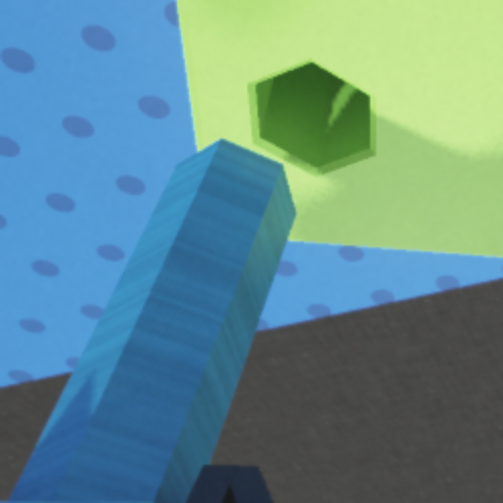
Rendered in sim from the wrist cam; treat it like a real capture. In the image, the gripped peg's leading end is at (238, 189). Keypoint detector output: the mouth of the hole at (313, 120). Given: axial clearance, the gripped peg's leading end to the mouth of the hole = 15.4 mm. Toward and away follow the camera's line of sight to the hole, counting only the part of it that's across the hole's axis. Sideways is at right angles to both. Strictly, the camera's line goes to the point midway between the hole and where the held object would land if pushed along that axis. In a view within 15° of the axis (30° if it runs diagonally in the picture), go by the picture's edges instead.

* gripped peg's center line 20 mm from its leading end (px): (186, 312)
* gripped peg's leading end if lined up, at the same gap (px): (299, 202)
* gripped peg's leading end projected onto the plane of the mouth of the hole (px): (257, 107)
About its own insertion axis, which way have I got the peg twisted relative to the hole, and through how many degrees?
Counterclockwise, through 10 degrees.
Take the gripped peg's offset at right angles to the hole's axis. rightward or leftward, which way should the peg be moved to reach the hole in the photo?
rightward
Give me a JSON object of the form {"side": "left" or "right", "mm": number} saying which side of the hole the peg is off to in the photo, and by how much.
{"side": "left", "mm": 6.4}
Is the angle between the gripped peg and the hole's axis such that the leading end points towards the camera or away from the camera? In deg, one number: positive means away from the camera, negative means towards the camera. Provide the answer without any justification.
0
